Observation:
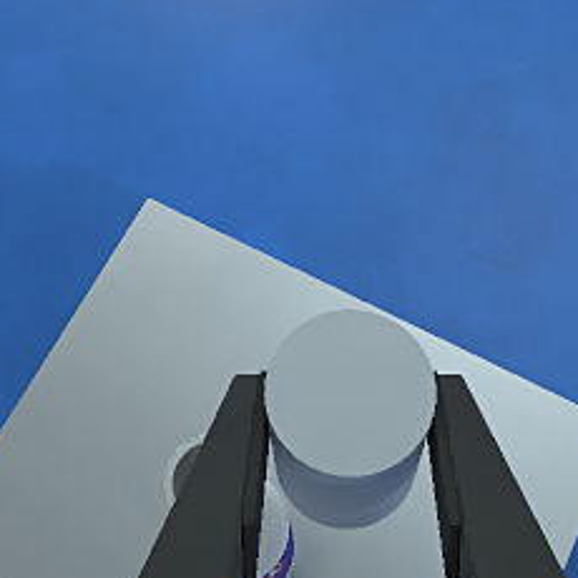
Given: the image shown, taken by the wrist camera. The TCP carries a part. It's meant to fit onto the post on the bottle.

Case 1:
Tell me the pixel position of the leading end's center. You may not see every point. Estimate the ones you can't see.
(346, 456)
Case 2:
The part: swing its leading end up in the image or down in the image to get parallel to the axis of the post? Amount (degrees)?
2° up
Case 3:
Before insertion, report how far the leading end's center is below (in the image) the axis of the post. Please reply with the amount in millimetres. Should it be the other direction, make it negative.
-2.0
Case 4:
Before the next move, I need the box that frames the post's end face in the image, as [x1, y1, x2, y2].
[163, 432, 261, 532]
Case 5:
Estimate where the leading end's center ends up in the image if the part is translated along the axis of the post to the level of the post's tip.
(345, 467)
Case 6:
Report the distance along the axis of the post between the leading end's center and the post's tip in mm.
Unclear when looking along the axis: about 0 to 16 mm. A side view would settle it.
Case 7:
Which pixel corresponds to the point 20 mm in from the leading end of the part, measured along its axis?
(348, 417)
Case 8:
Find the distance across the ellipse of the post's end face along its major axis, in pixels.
102
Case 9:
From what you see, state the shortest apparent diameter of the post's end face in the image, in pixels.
96
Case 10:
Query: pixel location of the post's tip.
(212, 481)
